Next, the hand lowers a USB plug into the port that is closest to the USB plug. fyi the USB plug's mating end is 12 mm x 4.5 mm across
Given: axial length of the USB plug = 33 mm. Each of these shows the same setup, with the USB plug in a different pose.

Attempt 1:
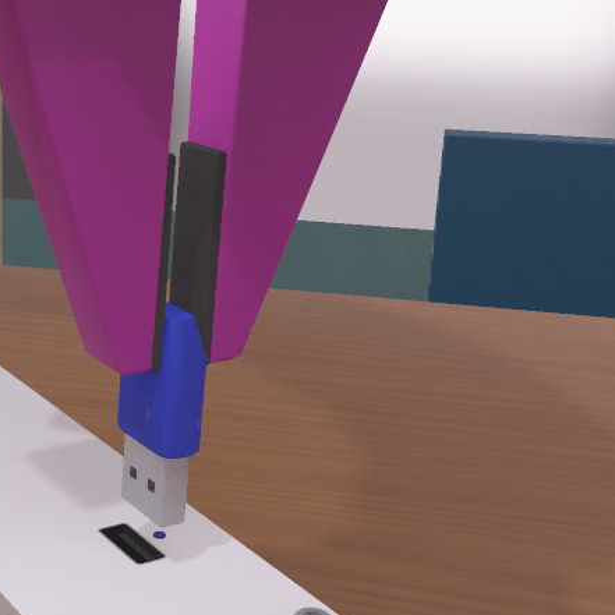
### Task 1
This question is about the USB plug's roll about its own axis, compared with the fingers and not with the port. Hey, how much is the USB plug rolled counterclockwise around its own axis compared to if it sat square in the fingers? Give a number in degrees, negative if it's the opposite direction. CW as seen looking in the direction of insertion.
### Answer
0

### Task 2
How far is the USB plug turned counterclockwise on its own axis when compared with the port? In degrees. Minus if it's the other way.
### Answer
0

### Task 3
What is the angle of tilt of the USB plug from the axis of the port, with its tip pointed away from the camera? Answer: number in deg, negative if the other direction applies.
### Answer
-1
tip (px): (152, 510)

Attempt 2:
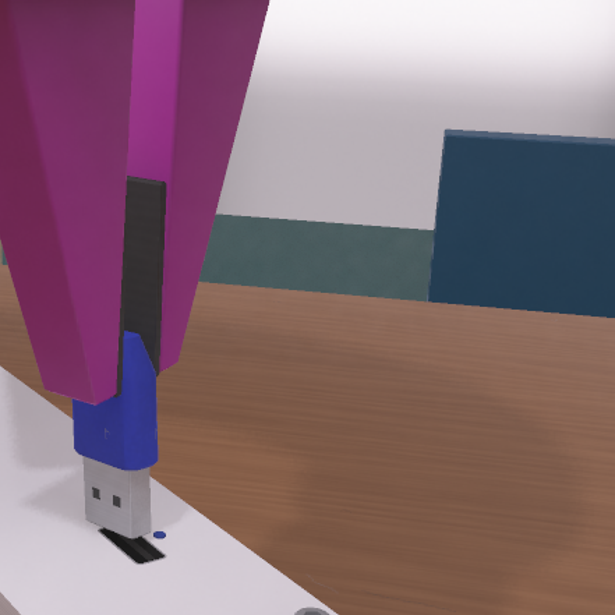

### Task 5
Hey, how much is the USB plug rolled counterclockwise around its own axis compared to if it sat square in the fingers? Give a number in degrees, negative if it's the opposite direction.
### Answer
-15

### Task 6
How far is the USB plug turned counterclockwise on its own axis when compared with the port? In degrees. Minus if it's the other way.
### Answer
10

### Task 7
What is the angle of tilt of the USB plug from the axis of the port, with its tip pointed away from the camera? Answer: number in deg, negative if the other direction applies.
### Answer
-6
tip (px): (118, 526)
